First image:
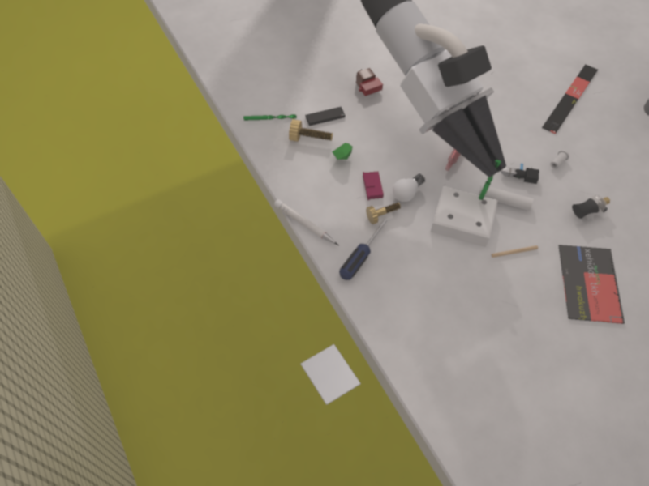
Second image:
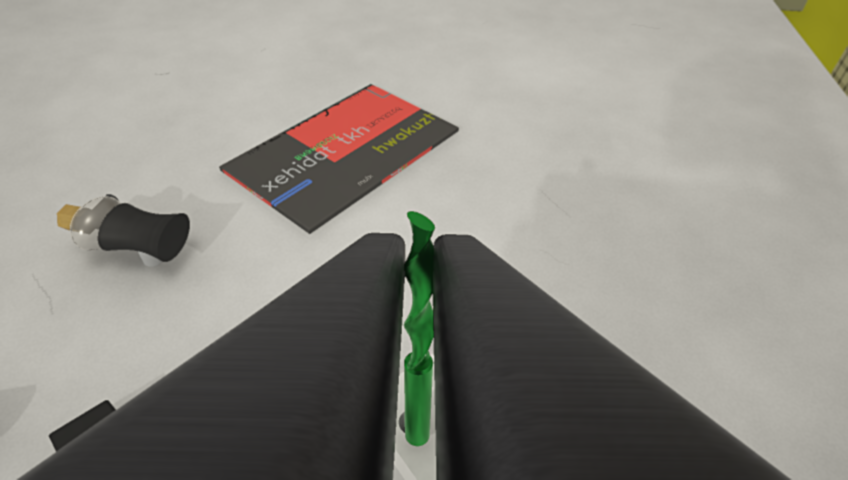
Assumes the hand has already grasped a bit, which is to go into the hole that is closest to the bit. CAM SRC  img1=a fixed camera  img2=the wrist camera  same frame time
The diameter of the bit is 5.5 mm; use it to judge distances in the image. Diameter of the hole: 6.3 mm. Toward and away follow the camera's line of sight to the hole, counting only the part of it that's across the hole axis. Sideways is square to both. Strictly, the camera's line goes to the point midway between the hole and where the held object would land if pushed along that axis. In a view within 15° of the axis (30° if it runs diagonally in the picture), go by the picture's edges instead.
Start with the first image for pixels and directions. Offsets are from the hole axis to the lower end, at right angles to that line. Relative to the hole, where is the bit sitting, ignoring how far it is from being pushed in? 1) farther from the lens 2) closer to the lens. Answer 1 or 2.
1

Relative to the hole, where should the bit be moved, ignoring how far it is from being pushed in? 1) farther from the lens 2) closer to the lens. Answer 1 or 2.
2

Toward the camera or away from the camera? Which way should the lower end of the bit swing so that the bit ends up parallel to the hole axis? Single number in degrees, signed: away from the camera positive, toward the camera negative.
-1

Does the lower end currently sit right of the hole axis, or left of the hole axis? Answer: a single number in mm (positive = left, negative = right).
4.4

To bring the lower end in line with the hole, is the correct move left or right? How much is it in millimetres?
Right, 4.4 mm

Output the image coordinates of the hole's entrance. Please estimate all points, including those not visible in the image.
(484, 202)

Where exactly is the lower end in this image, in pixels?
(480, 198)

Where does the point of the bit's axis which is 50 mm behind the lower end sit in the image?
(494, 169)

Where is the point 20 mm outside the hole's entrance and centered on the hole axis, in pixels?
(488, 190)

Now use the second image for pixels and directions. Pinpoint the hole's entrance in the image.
(412, 421)

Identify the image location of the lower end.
(417, 435)

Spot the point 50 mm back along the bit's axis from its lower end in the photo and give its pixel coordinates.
(419, 279)

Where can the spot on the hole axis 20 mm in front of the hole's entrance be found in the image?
(412, 376)

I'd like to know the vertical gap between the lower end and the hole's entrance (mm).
2.5 mm

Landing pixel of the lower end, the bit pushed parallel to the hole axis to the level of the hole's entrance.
(417, 440)

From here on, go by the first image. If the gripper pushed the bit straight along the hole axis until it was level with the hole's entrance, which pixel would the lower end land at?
(480, 199)

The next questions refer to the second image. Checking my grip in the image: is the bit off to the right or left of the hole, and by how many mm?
Right, 1.2 mm

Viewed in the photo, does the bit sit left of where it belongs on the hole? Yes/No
No
